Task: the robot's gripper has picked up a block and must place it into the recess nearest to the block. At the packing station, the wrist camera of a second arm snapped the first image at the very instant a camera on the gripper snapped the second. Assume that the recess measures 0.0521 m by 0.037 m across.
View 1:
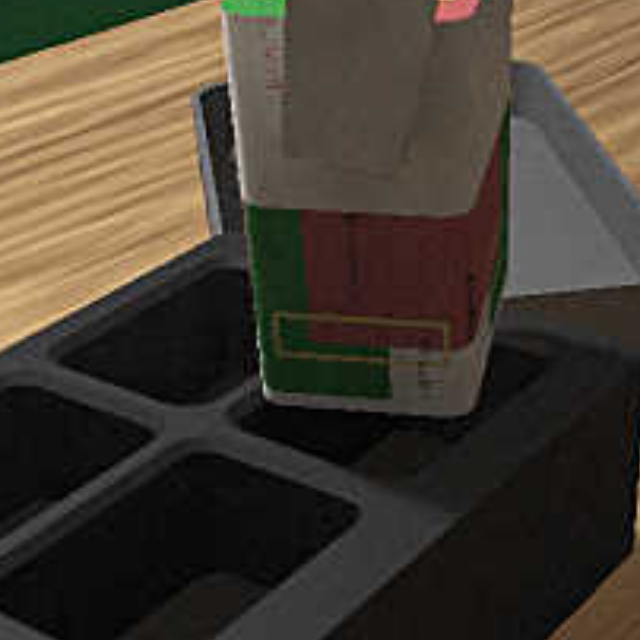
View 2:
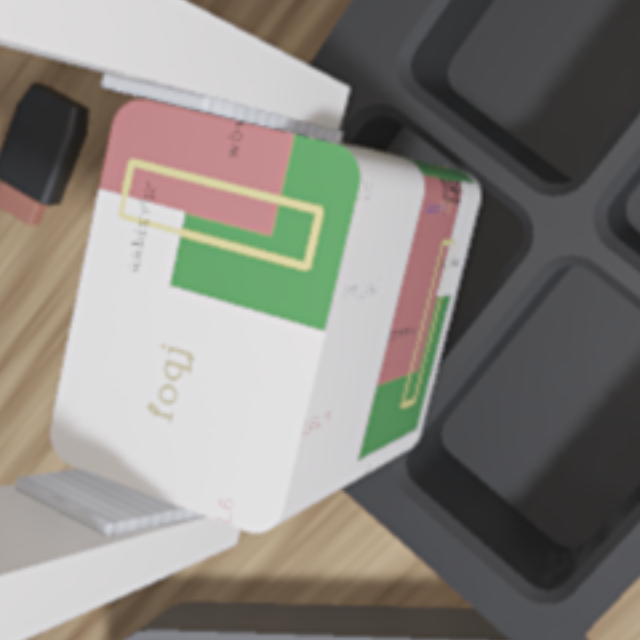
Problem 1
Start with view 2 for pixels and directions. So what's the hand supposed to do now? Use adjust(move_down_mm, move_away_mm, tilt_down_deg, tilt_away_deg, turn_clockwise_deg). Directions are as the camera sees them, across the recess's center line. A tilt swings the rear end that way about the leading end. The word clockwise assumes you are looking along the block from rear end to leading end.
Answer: adjust(-1.8, 0.0, 4, 2, 24)
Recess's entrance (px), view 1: [397, 383]
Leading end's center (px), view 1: [392, 330]
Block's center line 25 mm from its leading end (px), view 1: [386, 198]
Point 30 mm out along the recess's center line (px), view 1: [392, 224]
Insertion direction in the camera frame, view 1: [0.03, 0.79, 0.61]
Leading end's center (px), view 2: [354, 293]
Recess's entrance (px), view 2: [368, 278]
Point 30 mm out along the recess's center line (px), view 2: [309, 297]
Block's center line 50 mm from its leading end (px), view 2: [239, 308]
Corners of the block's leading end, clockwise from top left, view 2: [296, 132], [485, 176], [413, 457], [235, 399]
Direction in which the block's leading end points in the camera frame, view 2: [0.39, -0.06, 0.92]
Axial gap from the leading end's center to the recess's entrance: 9.7 mm
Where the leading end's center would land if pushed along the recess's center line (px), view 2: [371, 287]
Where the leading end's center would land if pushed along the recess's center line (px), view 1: [393, 378]
